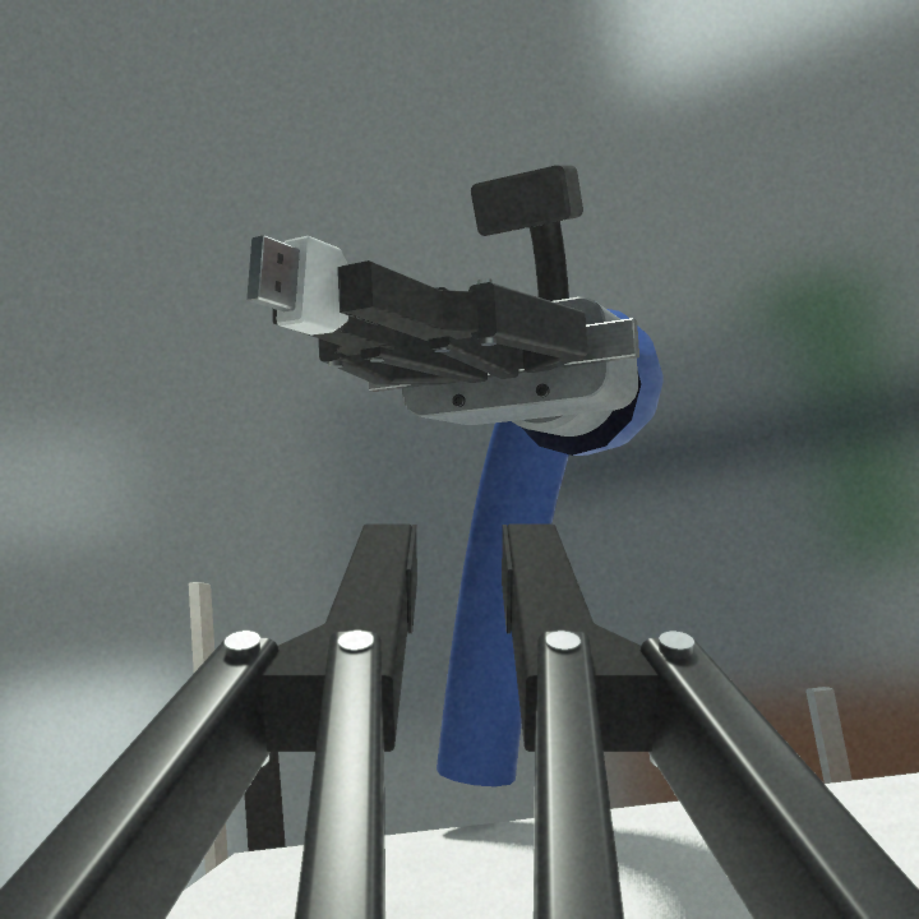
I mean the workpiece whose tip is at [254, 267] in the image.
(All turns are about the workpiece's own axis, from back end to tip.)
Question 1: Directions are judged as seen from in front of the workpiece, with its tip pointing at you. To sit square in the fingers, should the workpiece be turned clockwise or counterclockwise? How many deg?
6 deg counterclockwise

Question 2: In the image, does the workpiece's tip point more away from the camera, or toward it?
toward
